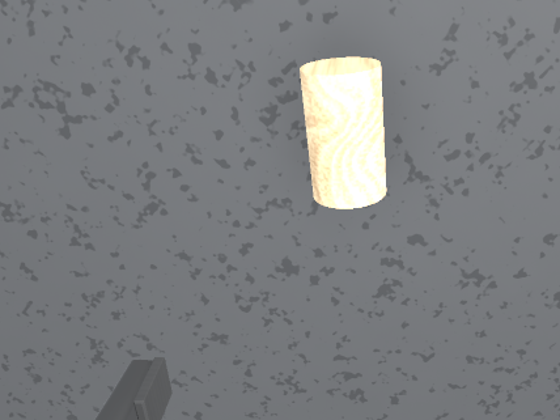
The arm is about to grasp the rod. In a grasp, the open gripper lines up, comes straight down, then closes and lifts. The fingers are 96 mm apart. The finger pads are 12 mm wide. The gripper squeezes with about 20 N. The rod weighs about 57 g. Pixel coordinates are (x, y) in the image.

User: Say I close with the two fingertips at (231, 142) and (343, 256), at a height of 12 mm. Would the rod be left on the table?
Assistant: Yes
